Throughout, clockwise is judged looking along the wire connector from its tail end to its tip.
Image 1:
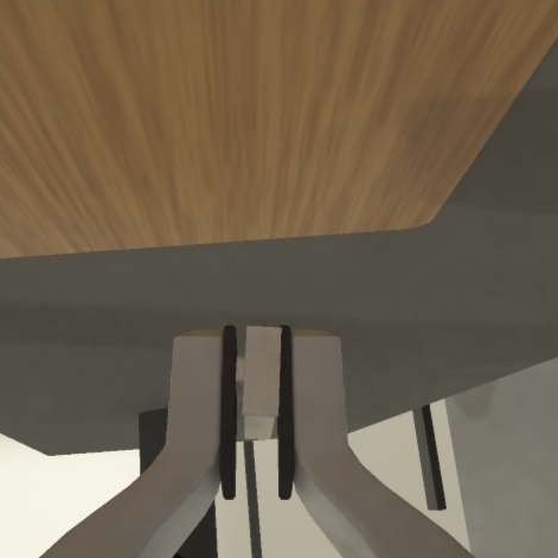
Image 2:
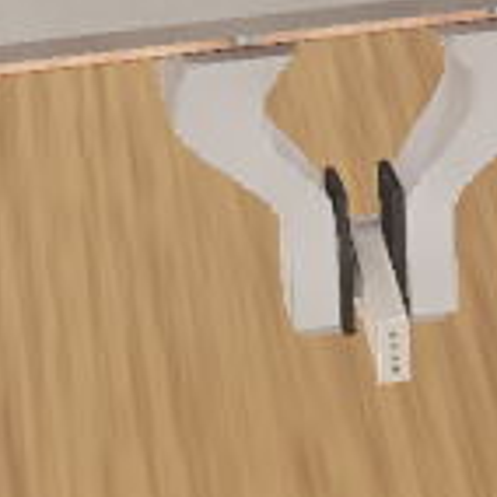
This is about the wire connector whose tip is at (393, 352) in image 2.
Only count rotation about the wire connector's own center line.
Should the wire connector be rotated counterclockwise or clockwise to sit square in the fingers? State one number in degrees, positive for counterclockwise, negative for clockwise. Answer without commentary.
3
